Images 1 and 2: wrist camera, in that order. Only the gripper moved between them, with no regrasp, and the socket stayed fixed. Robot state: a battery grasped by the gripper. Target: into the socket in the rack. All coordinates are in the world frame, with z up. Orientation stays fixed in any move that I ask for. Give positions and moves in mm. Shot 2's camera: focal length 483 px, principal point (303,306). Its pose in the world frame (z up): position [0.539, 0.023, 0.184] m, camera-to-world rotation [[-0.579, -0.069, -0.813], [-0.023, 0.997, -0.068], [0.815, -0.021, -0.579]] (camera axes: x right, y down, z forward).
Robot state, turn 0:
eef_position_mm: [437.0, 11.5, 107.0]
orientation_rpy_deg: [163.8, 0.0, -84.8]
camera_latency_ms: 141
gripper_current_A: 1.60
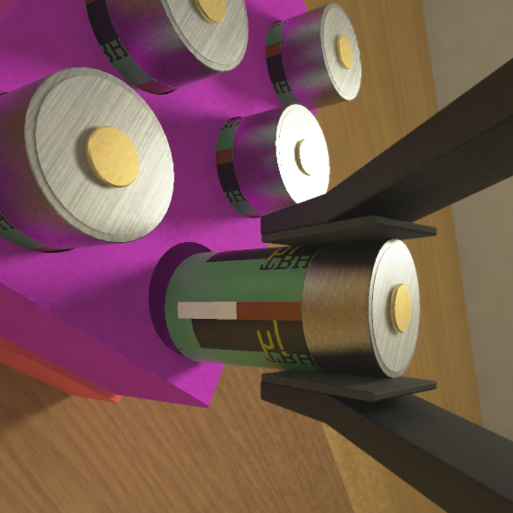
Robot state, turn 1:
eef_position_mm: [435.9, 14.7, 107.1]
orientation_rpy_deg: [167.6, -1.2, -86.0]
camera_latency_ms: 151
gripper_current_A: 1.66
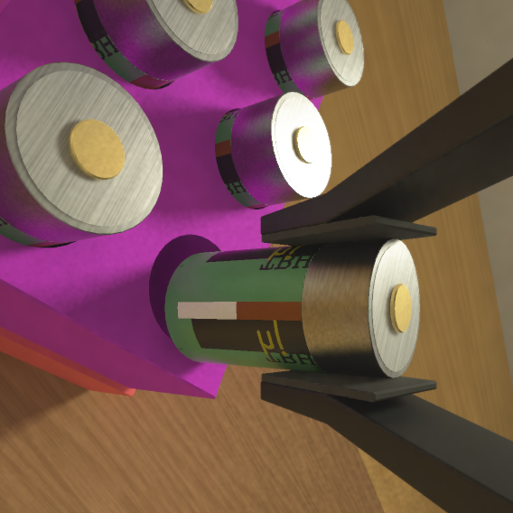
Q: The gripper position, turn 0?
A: [437.0, 11.5, 107.0]

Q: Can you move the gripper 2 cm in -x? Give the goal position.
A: [415.9, 14.7, 107.1]
